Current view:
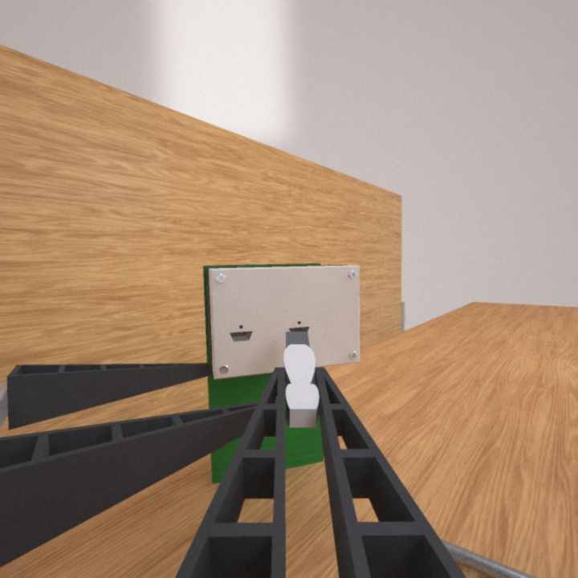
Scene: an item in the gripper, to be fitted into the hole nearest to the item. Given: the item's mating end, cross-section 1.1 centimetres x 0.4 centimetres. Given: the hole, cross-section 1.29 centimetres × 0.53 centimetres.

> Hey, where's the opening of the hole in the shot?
(299, 331)
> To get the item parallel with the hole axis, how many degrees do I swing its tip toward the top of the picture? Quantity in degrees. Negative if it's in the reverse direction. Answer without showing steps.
-16.3
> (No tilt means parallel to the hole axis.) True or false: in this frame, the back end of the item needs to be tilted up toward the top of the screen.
True
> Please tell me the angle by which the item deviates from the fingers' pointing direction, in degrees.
0.0°
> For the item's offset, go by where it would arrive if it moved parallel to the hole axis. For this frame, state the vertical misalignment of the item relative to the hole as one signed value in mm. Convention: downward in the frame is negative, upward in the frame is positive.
+4 mm
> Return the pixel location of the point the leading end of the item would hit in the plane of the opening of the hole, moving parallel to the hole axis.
(283, 325)
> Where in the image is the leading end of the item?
(296, 334)
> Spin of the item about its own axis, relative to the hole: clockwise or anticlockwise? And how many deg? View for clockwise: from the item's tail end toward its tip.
Anticlockwise, 0.4°
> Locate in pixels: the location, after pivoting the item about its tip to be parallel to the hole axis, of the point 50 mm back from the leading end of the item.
(338, 363)
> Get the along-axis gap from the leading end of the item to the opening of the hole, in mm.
25 mm
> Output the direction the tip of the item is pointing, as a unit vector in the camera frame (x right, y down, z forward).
[-0.02, -0.34, 0.94]
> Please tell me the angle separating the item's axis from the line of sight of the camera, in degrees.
28.4°
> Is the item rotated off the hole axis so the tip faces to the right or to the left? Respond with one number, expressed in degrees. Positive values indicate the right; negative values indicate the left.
14.5
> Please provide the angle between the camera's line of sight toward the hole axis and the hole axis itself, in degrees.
21.1°
